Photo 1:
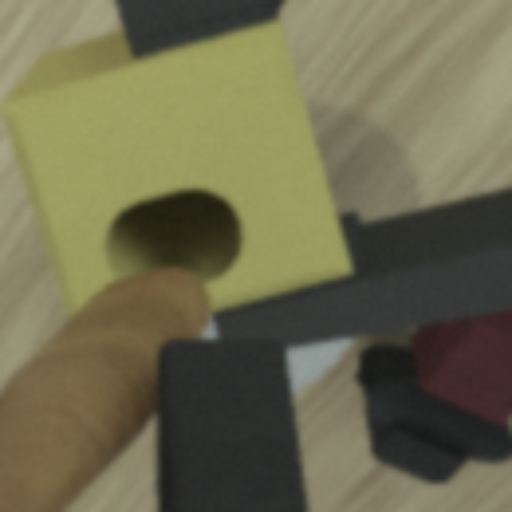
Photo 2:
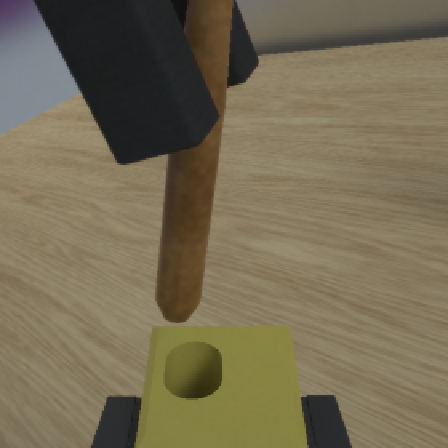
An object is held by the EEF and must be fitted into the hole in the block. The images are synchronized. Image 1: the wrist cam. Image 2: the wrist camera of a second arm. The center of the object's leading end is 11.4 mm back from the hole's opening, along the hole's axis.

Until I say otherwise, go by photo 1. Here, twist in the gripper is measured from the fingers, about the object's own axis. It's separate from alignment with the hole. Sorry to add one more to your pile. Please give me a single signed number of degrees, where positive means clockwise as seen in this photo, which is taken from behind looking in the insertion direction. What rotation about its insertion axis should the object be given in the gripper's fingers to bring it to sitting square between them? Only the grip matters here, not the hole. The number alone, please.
16

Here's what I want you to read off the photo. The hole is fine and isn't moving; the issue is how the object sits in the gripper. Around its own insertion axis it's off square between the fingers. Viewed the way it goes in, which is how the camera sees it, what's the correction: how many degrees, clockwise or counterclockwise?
16 degrees clockwise

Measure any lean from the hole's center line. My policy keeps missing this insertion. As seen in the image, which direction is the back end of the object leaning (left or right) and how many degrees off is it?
Left, 7 degrees

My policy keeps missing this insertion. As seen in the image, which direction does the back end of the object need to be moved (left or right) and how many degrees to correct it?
Right, 7 degrees

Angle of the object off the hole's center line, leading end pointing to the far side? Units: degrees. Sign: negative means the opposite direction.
4

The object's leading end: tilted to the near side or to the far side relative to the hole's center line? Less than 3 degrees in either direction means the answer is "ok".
far side

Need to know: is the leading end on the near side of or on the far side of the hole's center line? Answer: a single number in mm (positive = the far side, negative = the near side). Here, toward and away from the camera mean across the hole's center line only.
3.5
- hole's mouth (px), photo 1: (173, 242)
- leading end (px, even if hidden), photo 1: (157, 304)
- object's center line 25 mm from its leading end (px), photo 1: (109, 363)
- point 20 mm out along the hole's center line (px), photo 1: (166, 296)
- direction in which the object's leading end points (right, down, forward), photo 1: [0.19, -0.14, 0.97]
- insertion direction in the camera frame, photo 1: [0.07, -0.24, 0.97]
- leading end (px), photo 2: (176, 310)
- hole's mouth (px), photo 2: (193, 368)
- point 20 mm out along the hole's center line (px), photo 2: (191, 277)
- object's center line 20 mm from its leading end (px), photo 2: (187, 207)
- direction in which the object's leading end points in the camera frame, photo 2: [-0.13, 0.91, 0.39]
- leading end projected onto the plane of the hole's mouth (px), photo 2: (178, 360)
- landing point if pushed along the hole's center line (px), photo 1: (161, 272)

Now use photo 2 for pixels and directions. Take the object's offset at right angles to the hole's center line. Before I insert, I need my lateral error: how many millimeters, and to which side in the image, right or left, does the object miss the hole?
2.7 mm, left

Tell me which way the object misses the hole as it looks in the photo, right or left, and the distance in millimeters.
Left, 2.7 millimeters

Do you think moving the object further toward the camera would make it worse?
No

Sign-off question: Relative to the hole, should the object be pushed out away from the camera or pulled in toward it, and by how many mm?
In toward the camera, 2.4 mm

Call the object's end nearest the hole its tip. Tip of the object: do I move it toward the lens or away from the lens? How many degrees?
Away from the lens, 4°

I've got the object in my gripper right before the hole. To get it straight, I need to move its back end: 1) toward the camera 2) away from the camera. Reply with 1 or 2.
1
